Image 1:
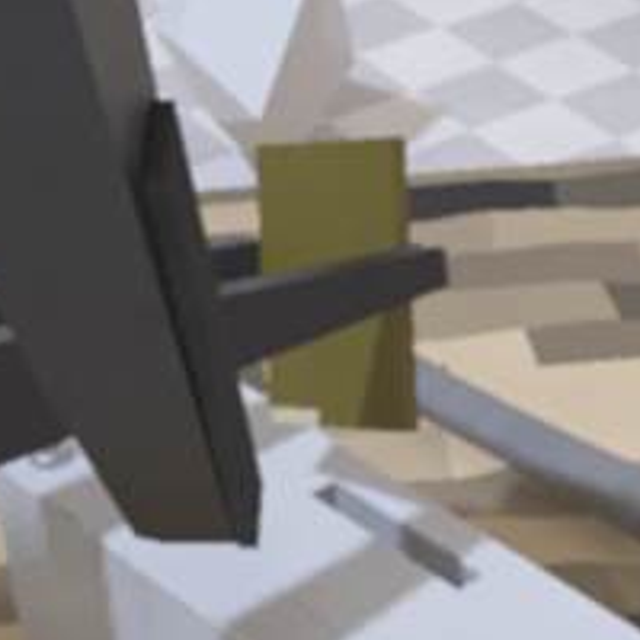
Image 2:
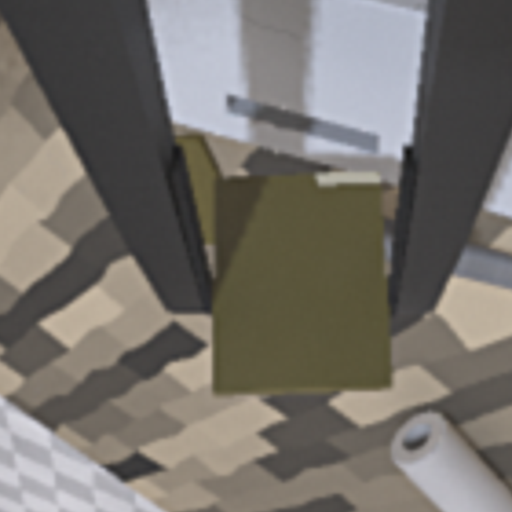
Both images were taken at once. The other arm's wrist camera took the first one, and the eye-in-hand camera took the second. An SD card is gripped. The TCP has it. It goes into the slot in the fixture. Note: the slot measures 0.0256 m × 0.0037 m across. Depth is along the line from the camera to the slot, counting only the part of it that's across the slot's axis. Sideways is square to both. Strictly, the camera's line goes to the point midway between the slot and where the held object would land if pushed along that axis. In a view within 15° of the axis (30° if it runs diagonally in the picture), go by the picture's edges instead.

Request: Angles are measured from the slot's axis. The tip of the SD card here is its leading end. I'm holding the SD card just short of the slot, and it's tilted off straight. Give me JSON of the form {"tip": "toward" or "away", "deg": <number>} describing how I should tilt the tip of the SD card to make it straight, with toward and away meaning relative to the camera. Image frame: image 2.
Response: {"tip": "away", "deg": 12}
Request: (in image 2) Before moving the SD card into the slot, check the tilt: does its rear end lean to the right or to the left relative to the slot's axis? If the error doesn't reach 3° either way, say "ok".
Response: Right
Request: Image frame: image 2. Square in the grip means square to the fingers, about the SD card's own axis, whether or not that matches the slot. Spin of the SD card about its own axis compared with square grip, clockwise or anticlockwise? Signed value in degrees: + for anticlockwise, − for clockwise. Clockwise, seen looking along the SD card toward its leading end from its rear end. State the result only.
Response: 1
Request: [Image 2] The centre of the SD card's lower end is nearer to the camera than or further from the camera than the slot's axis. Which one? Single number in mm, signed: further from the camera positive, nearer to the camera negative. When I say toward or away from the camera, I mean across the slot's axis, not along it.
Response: -4.2
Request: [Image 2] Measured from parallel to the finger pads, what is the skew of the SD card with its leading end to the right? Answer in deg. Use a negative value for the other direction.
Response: -2
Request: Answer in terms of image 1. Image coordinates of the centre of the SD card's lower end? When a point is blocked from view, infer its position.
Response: (341, 427)
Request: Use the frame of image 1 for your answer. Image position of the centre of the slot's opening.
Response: (394, 532)
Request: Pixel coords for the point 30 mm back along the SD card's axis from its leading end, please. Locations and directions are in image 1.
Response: (328, 158)
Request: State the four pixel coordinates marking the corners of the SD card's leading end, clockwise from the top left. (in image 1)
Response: (269, 423), (283, 421), (418, 431), (404, 433)
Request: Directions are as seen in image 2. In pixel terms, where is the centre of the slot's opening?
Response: (301, 124)
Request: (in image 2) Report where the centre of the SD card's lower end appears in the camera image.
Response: (297, 176)
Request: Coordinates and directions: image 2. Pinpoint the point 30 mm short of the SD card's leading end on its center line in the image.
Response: (302, 377)
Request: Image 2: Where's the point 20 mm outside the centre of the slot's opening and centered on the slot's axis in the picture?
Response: (250, 207)
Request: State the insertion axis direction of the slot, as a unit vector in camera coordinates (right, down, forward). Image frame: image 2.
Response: [0.34, -0.71, 0.61]
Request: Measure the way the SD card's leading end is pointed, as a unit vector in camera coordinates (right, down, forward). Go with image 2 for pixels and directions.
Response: [-0.04, -0.94, 0.34]
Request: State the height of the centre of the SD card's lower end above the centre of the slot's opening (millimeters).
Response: 14.0 mm
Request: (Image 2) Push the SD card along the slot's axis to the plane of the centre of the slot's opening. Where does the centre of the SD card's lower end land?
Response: (330, 119)
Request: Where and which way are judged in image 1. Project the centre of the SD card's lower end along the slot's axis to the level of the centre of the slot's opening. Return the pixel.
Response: (350, 524)
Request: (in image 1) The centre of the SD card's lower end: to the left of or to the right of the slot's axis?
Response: Left
